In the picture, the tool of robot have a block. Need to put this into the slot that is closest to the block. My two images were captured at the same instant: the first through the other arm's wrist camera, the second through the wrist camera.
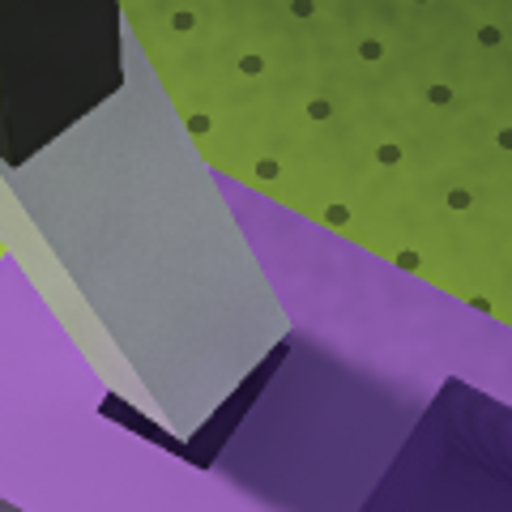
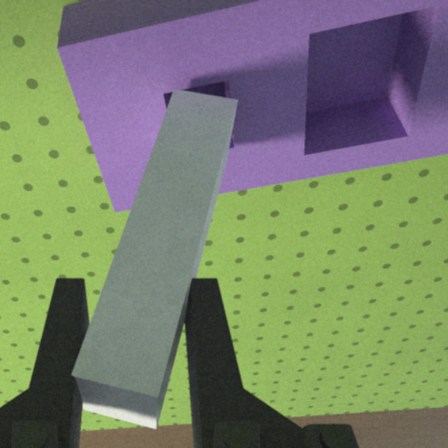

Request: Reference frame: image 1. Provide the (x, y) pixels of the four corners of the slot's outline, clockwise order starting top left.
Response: (182, 288), (291, 347), (205, 472), (95, 411)
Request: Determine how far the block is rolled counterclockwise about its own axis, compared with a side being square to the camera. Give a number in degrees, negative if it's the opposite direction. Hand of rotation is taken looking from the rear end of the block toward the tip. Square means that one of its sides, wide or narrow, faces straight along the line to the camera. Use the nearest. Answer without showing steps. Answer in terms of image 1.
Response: 18
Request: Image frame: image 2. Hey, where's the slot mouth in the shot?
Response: (200, 121)
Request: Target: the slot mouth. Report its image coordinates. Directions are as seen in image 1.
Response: (194, 379)
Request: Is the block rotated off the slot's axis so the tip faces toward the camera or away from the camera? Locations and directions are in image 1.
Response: toward
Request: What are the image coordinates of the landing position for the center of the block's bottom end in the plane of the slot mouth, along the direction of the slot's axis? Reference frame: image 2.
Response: (200, 117)
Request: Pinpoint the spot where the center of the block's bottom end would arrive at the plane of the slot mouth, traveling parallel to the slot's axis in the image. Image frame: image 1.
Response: (200, 372)
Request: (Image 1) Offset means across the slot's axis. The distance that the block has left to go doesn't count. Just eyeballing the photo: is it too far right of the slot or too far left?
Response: It's too far right.
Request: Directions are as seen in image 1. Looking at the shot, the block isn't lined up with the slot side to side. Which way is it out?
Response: Right
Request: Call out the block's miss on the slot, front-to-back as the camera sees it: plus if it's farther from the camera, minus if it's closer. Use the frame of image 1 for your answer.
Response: +1 mm
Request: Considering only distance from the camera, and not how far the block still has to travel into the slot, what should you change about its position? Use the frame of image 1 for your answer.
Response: Move it closer to the camera
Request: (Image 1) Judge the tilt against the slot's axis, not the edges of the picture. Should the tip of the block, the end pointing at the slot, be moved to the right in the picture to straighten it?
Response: No
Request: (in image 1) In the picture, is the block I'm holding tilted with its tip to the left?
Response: No
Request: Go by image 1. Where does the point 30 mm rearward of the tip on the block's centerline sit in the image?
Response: (90, 184)
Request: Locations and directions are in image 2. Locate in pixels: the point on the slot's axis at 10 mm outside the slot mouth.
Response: (204, 145)
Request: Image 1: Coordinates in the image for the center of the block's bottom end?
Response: (197, 356)
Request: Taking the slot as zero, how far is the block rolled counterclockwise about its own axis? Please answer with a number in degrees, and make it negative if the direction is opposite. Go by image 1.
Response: -12
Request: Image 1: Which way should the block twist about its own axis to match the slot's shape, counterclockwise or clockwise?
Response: counterclockwise
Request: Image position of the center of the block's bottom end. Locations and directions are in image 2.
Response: (202, 126)
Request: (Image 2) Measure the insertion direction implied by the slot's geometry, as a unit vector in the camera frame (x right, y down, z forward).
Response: [-0.02, -0.80, 0.59]
